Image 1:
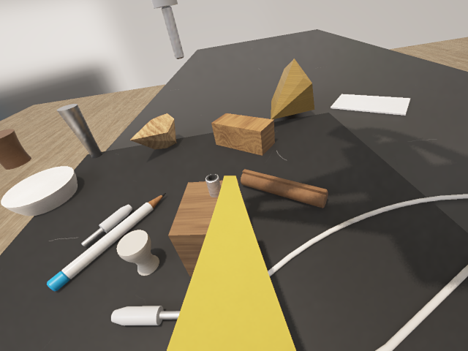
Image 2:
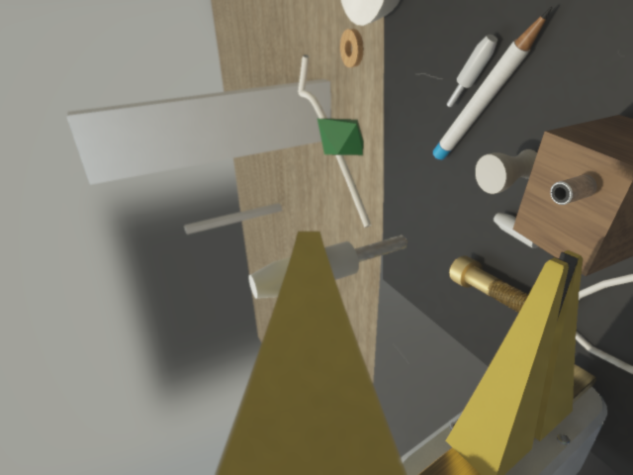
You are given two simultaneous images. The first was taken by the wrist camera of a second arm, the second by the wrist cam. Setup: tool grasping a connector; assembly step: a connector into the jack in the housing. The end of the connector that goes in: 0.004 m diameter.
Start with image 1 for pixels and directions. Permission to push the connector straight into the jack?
Yes. It's lined up and straight, so guide it straight in.
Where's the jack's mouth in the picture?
(211, 177)
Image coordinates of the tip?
(180, 58)
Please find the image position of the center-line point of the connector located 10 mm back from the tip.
(172, 31)
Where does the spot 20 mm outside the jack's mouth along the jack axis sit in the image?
(204, 149)
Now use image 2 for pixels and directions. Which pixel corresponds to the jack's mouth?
(560, 193)
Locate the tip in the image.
(404, 241)
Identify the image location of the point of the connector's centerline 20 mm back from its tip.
(344, 259)
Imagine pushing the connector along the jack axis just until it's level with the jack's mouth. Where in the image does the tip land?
(560, 193)
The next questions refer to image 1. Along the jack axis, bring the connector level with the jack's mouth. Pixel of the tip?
(211, 177)
